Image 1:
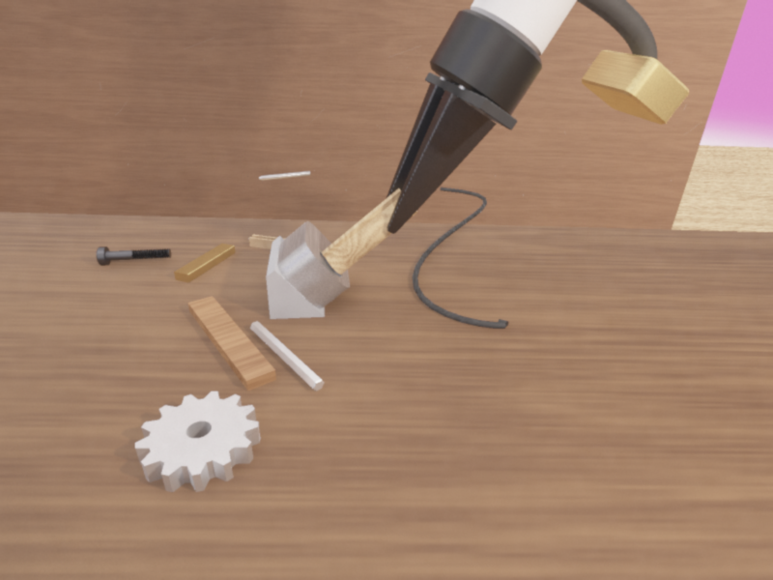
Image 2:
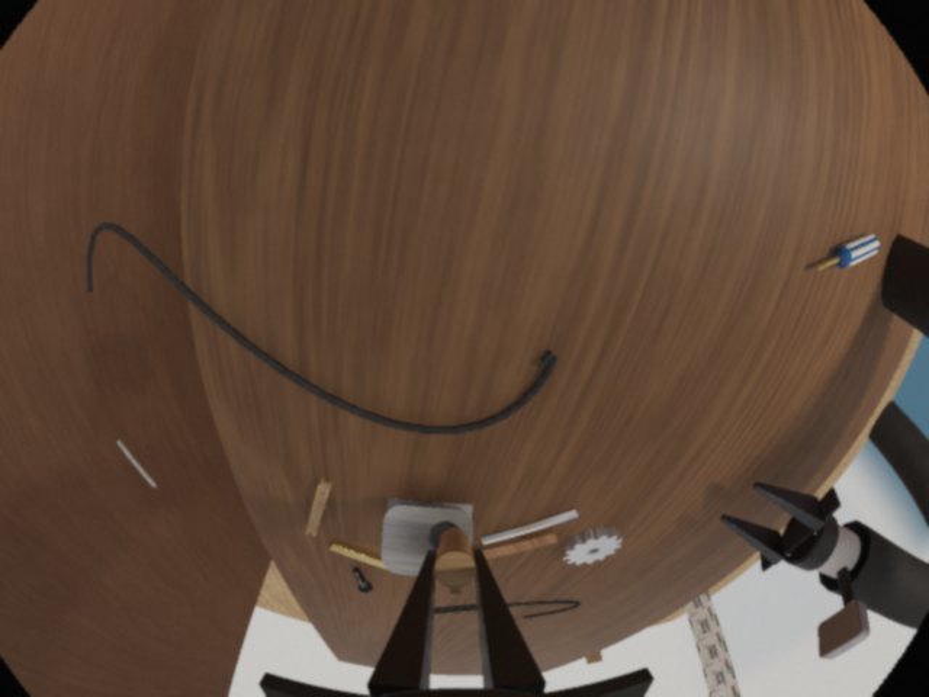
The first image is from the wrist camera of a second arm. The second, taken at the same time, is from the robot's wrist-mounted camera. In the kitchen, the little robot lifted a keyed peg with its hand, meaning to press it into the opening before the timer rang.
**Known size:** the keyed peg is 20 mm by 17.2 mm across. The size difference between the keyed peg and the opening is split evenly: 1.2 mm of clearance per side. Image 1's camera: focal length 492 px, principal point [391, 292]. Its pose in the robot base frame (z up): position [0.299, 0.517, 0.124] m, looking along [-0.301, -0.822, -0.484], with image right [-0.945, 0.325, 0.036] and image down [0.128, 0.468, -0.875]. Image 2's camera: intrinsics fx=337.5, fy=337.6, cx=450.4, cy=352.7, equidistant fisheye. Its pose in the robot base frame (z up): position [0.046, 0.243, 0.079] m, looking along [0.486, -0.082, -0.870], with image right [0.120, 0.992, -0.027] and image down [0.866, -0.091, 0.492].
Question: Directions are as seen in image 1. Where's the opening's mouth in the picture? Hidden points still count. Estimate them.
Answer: [332, 264]
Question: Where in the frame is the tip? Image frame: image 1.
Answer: [333, 264]
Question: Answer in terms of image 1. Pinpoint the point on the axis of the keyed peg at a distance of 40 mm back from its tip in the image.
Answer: [378, 227]
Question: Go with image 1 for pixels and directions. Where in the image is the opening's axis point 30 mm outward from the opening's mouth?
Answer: [366, 238]
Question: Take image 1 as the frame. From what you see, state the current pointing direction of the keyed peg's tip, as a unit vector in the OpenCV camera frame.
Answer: [-0.78, 0.61, 0.16]
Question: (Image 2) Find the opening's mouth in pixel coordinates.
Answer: [445, 536]
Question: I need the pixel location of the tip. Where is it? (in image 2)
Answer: [454, 541]
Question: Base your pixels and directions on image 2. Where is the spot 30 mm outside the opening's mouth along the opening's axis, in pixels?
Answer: [446, 546]
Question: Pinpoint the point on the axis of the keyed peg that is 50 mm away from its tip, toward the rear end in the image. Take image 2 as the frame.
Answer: [455, 561]
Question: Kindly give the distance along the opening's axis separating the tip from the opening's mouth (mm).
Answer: 2.3 mm
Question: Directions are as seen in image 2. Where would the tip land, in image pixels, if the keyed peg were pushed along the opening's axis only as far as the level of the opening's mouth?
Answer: [454, 540]
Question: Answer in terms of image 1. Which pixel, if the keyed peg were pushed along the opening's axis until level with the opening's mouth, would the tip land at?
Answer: [330, 266]
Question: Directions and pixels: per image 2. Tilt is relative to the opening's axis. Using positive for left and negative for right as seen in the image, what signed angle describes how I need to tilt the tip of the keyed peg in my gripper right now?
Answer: 2.7°
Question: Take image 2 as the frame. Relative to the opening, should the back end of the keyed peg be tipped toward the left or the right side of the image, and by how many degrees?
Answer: Toward the right side, 2.7 degrees
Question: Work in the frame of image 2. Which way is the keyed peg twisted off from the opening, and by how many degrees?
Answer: Counterclockwise, 4.6°
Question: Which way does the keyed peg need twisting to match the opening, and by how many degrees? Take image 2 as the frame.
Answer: Clockwise, 4.6°
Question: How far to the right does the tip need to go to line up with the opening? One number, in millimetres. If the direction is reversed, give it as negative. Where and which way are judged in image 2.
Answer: -5.7
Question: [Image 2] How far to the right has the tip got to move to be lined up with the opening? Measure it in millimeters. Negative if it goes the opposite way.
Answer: -5.7
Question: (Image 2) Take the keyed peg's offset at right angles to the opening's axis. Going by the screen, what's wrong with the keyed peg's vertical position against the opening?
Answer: It's low
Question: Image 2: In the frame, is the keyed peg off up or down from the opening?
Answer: down
